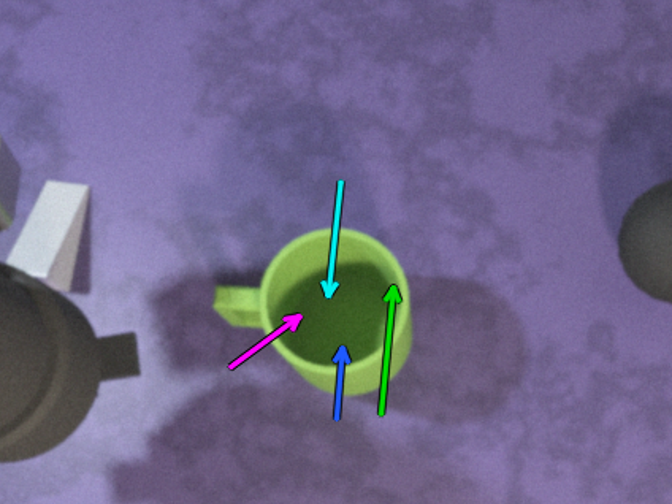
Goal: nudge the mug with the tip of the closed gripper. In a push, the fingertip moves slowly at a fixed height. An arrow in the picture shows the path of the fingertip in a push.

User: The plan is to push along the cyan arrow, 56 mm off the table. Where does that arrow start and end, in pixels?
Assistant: From (340, 182) to (328, 295)

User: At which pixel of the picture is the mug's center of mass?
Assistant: (332, 318)

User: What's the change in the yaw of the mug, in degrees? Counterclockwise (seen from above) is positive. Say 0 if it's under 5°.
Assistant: 0
